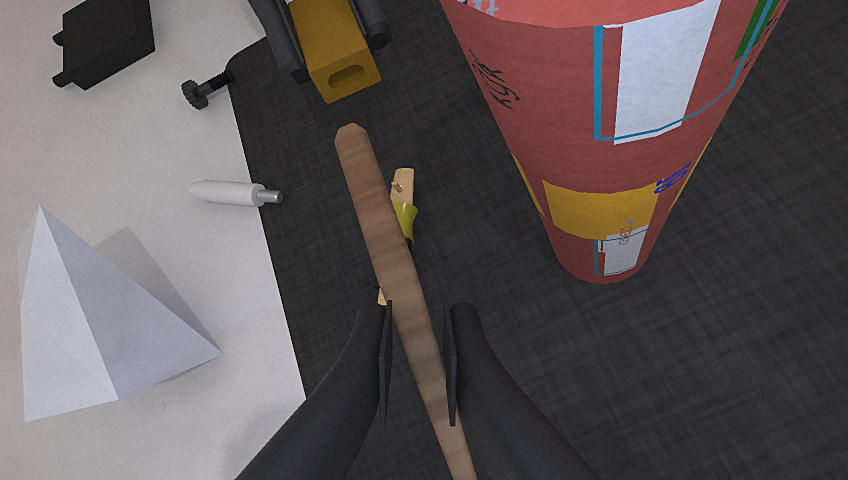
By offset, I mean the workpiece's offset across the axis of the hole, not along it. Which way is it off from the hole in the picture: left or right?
Left
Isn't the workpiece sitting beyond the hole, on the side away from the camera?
Yes
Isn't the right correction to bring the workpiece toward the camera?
Yes
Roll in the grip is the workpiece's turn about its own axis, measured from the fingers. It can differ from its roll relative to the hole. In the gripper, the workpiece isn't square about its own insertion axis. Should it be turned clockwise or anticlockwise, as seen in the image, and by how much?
clockwise, 13°
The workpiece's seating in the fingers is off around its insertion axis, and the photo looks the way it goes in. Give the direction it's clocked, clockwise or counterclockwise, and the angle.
counterclockwise, 13°
